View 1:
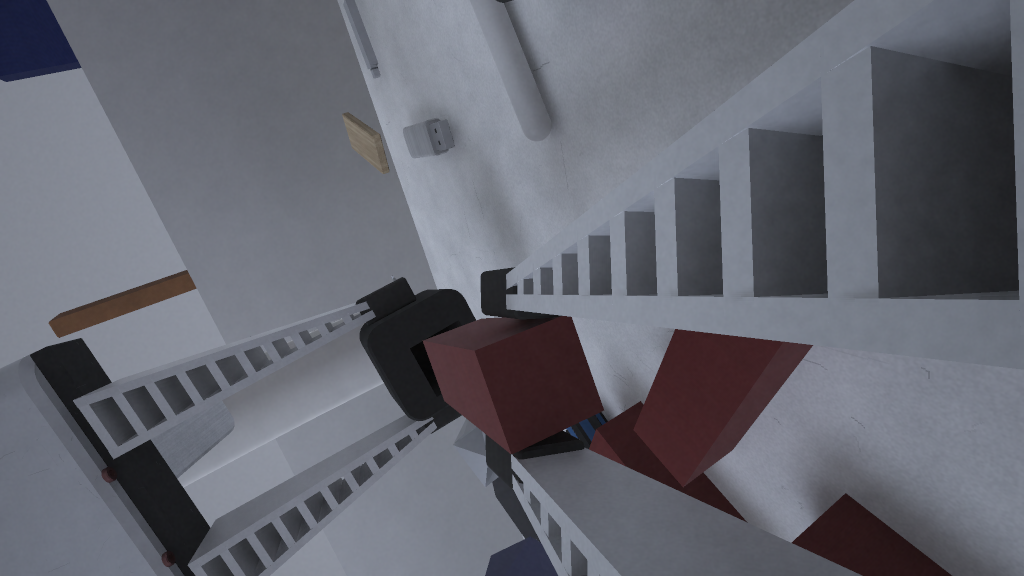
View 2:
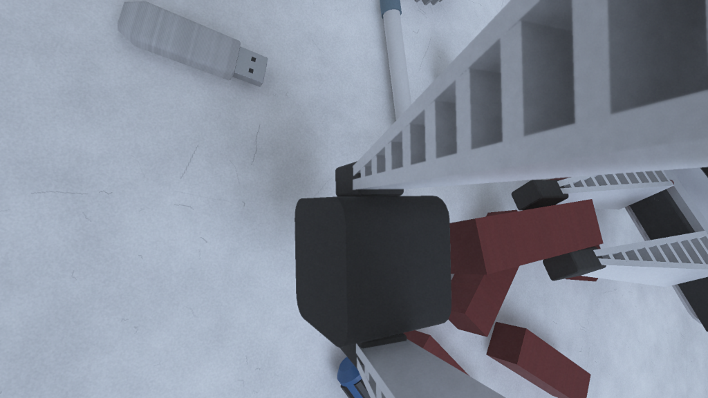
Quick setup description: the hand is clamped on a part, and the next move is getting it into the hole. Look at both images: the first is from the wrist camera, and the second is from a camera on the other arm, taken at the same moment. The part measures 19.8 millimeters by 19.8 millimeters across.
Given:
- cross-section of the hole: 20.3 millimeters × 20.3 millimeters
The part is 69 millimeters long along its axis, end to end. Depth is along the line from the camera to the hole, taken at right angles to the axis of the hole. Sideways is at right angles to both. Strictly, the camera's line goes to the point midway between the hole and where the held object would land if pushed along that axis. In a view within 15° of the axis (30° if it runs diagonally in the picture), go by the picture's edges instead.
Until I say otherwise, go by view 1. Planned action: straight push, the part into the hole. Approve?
No. Tilt the part's back end 5.0° farther from the camera, pivoting on its tip. Turn it 9.5° counterclockwise, as seen from its back end. Shift the part 1.8 mm down in the image and 2.6 mm farther from the camera. Then guide it straight in.

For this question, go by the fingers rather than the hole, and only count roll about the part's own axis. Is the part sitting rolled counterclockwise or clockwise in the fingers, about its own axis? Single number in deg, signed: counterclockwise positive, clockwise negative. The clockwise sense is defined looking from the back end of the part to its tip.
+17.3
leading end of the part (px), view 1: [463, 359]
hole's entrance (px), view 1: [447, 358]
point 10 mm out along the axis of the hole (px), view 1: [455, 361]
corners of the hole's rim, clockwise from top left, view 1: [409, 348], [458, 319], [484, 367], [436, 397]
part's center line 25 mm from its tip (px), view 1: [482, 364]
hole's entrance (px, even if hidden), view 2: [406, 263]
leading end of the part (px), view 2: [461, 247]
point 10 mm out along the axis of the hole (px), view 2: [429, 260]
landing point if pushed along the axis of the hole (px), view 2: [405, 253]
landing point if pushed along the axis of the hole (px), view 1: [443, 350]
